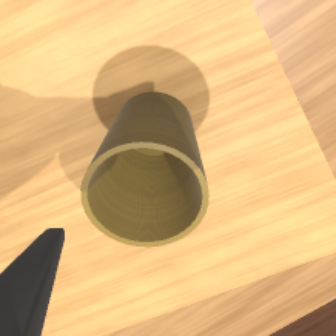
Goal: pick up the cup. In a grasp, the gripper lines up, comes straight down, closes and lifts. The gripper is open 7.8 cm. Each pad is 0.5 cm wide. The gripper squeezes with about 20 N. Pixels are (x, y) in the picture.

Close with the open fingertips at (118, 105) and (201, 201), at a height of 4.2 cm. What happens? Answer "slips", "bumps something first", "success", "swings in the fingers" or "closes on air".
success
